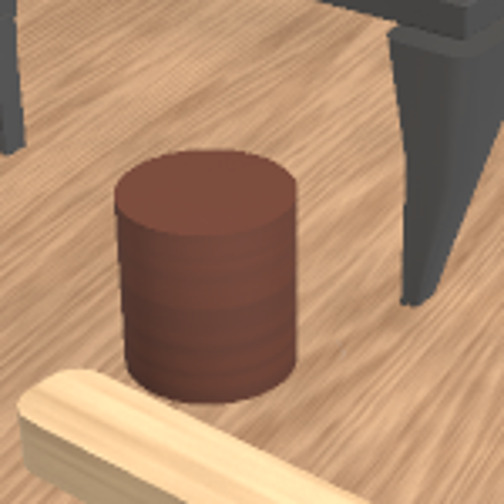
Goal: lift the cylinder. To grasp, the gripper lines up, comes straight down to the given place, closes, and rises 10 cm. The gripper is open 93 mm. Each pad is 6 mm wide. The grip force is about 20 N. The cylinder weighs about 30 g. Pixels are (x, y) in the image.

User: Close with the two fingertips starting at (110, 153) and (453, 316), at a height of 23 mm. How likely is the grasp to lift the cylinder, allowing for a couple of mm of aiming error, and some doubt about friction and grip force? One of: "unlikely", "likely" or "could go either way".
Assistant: could go either way
